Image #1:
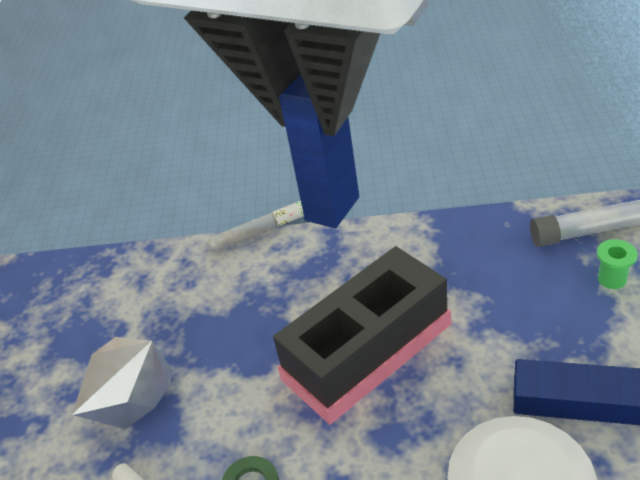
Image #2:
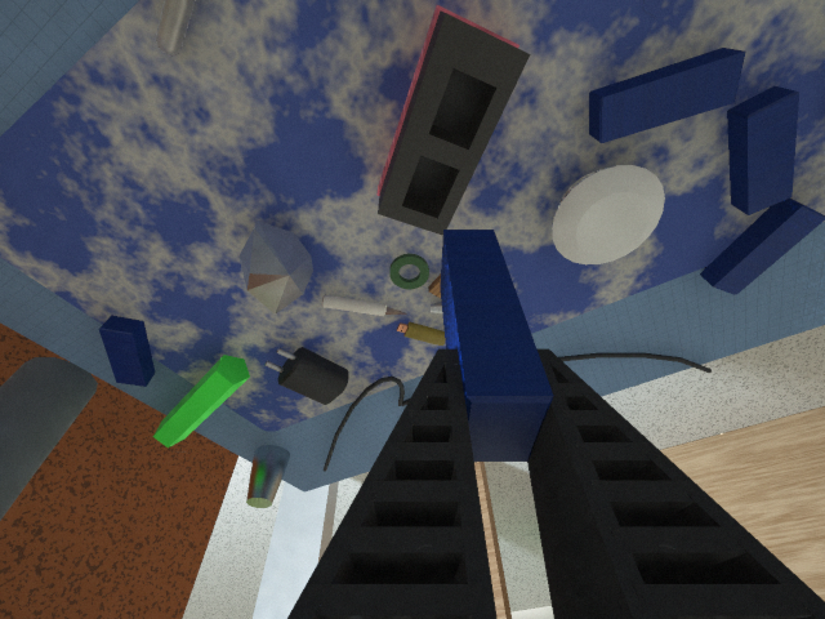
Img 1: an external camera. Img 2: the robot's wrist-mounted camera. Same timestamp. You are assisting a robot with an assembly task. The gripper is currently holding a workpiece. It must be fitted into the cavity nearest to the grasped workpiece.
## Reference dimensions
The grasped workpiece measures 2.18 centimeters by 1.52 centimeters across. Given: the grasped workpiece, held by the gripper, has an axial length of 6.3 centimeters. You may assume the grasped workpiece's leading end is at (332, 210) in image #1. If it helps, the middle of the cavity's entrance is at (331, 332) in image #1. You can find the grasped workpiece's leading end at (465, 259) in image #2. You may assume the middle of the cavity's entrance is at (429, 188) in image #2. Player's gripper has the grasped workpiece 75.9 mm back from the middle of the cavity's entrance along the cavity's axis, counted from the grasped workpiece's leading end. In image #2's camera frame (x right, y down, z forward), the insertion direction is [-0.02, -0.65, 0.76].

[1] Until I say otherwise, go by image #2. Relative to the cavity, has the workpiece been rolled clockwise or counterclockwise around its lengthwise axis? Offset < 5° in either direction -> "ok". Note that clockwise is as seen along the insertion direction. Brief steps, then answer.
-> Across its leading end, its midline runs from (444, 259) to (486, 259)
Matched to the cavity, that would run from (445, 252) to (483, 265)
So it's rolled about 21° counterclockwise
=> Counterclockwise

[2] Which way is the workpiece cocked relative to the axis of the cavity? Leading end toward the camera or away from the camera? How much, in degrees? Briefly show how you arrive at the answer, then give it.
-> If it were straight, the workpiece would be seen about 34° from end-on
It's seen about 33° from end-on
Its rear end leans 34 - 33 = 1° toward the camera, so its leading end points away from the camera
=> Away, 1°

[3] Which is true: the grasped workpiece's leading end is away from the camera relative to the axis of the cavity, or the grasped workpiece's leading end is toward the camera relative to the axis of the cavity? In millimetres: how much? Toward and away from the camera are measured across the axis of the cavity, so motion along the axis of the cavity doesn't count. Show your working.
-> Image #2: leading end at (465, 259), cavity at (429, 188)
Image #1: leading end at (332, 210), cavity at (331, 332)
Let g be the gap along the axis, d the offset away from image #2's camera, and s the offset to the right in image #2
s ≈ 8.1 mm
In image #2 it looks 23.2 mm out along the axis: 0.39 g + 0.92 d - 0.05 s = 23.2
In image #1 it looks 51.0 mm out along the axis: 0.65 g - 0.7 d - 0.29 s = 51.0
Solving: g = 75.3 mm, d = -6.3 mm
=> Toward, 6.3 mm
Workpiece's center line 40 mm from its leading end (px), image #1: (319, 132)
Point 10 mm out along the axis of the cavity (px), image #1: (329, 319)
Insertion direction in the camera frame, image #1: [0.13, 0.72, 0.68]
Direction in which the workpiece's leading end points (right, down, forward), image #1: [0.14, 0.73, 0.66]
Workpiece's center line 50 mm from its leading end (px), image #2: (490, 381)
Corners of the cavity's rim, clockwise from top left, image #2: (420, 155), (459, 170), (437, 218), (401, 206)
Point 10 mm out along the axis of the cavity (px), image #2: (431, 197)
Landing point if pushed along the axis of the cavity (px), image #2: (444, 172)
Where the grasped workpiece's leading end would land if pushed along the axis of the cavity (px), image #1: (350, 325)
